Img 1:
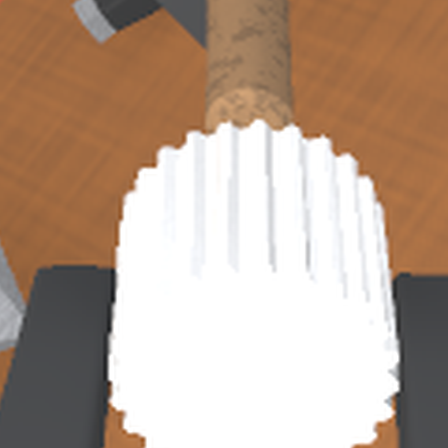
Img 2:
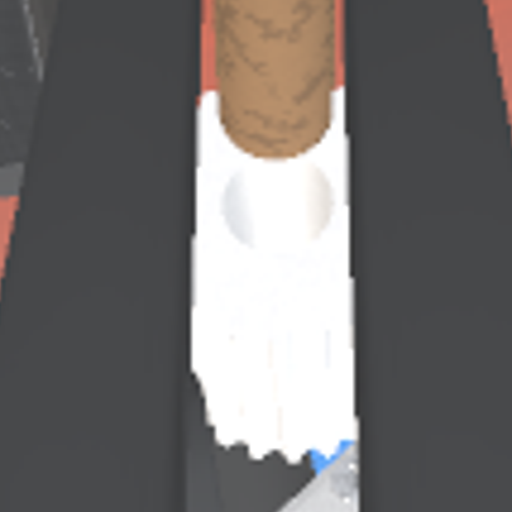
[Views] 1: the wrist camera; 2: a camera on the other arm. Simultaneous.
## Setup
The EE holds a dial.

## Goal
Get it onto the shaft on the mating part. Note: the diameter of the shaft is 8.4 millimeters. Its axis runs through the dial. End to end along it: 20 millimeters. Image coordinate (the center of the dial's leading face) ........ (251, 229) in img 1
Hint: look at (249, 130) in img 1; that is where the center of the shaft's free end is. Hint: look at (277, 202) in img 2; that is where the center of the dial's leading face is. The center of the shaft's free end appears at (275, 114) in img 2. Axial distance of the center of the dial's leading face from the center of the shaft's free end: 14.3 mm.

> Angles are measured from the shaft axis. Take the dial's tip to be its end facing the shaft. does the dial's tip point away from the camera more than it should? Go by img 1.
yes
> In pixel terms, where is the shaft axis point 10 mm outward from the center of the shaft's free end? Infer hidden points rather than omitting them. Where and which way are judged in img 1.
(250, 198)
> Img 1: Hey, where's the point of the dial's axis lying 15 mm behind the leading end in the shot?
(253, 339)
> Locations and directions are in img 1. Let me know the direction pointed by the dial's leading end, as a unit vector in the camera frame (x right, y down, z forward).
[0.01, -0.56, 0.83]
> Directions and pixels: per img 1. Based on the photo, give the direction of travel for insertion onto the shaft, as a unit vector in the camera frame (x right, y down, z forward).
[0.01, -0.62, 0.78]
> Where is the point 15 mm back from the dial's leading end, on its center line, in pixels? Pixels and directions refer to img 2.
(289, 295)
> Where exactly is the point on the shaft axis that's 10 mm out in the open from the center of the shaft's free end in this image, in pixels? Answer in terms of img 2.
(276, 177)
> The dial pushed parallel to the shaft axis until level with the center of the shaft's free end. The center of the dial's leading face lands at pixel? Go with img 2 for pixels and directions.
(276, 113)
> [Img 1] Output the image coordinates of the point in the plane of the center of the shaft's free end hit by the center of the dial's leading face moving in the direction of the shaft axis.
(250, 130)
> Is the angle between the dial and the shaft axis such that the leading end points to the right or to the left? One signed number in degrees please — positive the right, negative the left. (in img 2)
-3
